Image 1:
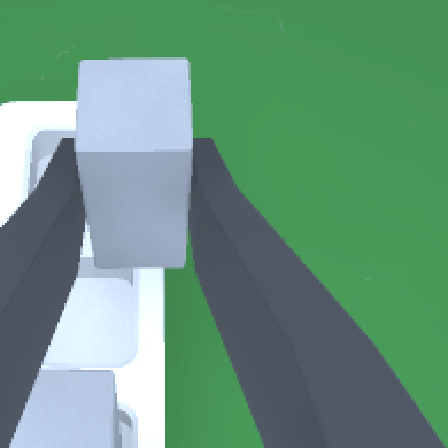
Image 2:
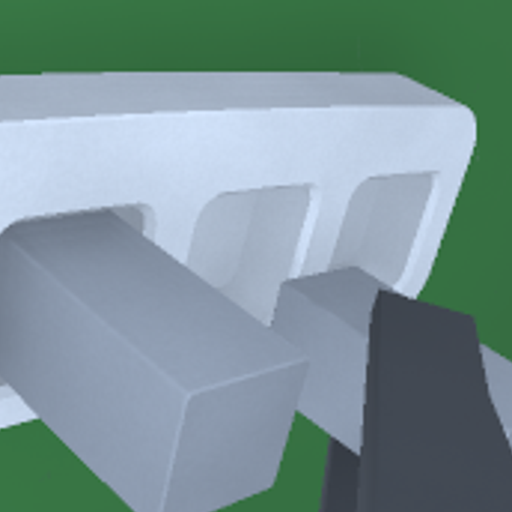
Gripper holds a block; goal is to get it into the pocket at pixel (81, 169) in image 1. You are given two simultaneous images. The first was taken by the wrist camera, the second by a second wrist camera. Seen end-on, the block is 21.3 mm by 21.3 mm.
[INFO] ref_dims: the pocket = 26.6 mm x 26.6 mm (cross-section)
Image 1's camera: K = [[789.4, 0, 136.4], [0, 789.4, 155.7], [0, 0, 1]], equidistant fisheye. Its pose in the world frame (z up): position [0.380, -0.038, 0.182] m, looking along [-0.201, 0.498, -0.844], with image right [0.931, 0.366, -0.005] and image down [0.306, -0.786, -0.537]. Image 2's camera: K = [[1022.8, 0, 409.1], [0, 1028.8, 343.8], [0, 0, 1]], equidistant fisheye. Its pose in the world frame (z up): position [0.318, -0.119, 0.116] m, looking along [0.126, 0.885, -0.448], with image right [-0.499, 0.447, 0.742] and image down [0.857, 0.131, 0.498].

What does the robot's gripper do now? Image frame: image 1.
Move the block 13 mm left and 18 mm away from the camera. Then slide it straight in.

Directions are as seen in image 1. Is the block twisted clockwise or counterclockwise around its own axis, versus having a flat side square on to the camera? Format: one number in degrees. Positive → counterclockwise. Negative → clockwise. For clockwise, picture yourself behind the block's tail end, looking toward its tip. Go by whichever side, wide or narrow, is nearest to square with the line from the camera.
-2

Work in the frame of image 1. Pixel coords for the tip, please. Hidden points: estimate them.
[139, 228]

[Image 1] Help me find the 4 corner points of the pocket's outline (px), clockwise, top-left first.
[32, 126], [134, 126], [133, 216], [25, 216]

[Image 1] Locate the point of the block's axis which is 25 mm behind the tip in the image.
[137, 174]

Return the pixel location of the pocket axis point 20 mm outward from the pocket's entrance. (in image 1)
[75, 124]

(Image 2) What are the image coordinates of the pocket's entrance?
[382, 240]

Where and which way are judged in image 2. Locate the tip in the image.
[306, 321]

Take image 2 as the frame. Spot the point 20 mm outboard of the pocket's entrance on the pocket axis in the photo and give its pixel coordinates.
[460, 289]

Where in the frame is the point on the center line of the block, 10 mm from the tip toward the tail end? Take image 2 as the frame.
[344, 347]

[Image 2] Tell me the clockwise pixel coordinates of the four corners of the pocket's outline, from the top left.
[358, 184], [442, 175], [403, 289], [319, 310]

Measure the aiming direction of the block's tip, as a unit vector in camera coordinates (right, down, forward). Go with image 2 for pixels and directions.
[-0.75, -0.48, 0.46]

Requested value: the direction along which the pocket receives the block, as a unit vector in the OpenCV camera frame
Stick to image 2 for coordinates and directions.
[-0.74, -0.50, 0.45]

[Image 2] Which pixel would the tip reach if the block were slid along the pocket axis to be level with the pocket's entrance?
[305, 320]

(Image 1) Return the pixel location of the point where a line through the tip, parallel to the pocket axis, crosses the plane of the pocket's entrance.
[139, 228]

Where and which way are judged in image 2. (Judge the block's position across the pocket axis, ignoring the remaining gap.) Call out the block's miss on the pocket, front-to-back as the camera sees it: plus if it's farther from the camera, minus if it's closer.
-8 mm

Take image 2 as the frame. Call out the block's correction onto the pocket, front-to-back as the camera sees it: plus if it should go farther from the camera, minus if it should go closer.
+8 mm
